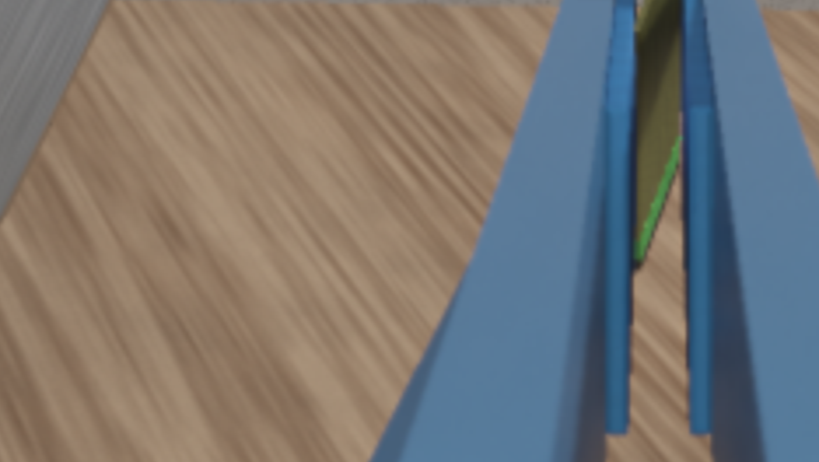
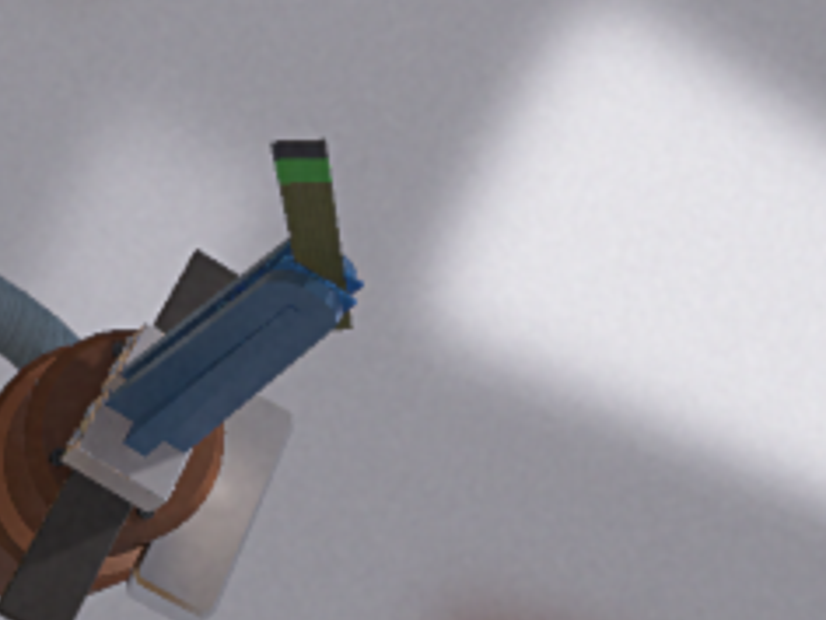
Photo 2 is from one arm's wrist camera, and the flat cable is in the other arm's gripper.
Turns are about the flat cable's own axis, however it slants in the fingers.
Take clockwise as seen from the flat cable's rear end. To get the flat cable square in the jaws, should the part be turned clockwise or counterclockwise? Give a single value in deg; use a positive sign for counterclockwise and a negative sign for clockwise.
20

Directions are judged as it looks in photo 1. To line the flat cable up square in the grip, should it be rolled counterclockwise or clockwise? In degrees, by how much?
20° counterclockwise

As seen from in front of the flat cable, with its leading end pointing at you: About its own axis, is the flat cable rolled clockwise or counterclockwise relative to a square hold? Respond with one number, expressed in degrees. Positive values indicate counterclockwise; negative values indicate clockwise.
20
